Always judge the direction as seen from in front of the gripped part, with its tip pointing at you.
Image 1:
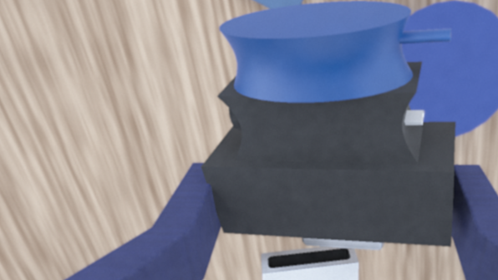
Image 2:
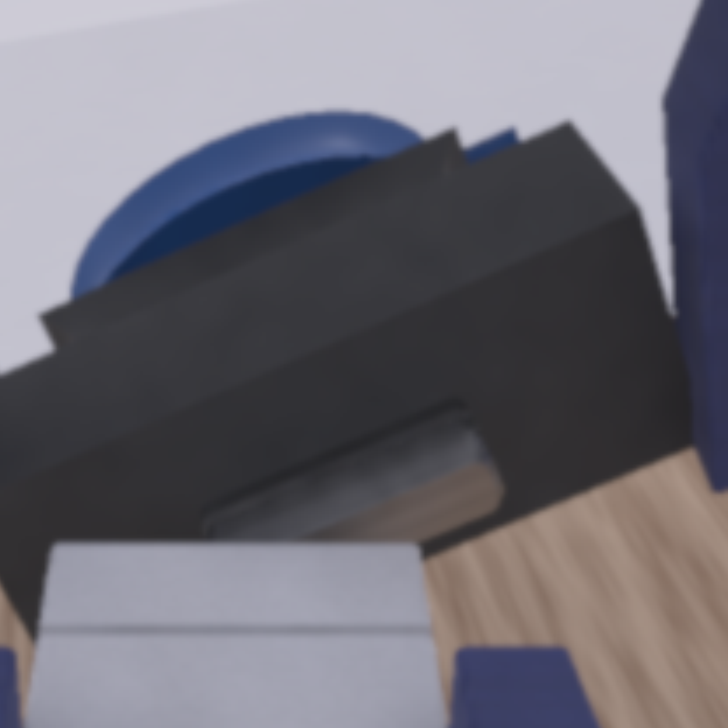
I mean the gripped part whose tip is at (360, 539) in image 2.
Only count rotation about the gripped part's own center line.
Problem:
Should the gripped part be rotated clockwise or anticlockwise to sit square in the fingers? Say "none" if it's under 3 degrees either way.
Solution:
clockwise
